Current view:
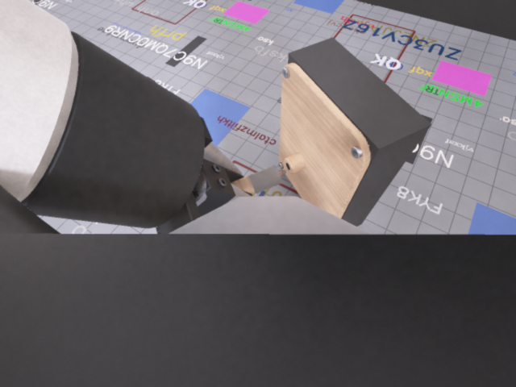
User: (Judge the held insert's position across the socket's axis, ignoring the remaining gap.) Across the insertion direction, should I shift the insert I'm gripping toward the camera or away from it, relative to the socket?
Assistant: I should shift it toward the camera.

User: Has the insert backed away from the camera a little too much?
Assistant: Yes

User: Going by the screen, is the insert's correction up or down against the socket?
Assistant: The correction is up on the screen.

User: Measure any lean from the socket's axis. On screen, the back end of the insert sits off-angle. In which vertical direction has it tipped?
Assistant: Up

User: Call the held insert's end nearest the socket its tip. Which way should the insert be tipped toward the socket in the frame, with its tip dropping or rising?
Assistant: rising

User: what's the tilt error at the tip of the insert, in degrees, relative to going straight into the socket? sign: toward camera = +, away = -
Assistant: +8°
